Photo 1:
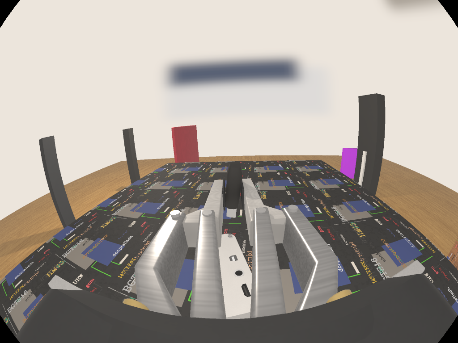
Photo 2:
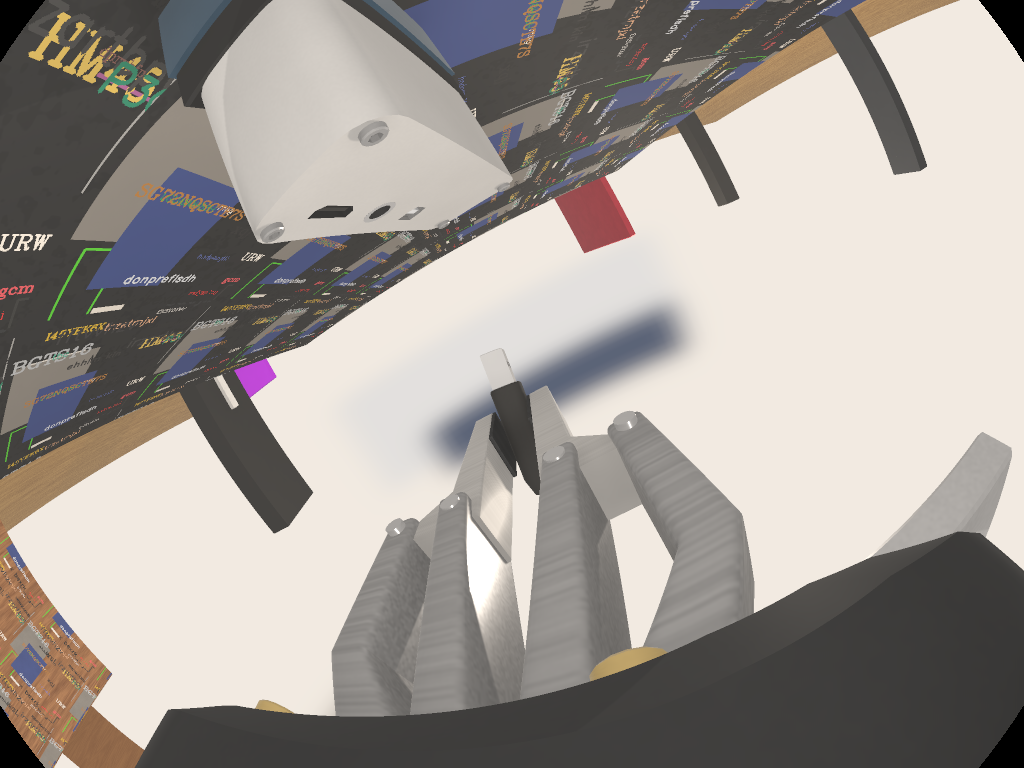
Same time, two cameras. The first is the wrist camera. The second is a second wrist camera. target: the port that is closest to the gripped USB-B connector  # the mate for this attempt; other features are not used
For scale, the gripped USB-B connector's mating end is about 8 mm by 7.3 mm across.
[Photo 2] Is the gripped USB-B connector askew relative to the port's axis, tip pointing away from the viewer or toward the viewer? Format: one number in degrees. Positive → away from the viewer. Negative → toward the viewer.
17
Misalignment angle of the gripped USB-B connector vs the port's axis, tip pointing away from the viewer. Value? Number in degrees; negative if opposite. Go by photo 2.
17
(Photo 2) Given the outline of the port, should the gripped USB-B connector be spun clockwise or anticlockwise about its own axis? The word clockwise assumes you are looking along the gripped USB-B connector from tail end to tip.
anticlockwise
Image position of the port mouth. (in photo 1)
[233, 258]
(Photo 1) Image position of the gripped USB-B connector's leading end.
[231, 214]
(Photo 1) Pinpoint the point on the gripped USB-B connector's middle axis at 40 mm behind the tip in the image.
[234, 175]
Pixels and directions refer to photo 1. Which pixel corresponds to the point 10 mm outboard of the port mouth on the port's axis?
[232, 251]
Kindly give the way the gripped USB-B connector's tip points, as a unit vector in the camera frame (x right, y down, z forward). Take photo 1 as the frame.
[-0.05, 0.82, 0.57]
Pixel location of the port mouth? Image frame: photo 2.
[412, 213]
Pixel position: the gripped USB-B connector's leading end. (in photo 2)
[492, 352]
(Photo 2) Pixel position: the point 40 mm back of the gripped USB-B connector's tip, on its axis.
[536, 465]
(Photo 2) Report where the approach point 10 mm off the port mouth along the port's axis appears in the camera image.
[427, 238]
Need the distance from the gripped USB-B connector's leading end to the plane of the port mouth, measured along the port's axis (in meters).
0.0531 m
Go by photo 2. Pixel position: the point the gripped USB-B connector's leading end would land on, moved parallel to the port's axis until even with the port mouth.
[412, 213]
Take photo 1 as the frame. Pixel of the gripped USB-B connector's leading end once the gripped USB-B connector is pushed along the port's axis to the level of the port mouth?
[233, 258]
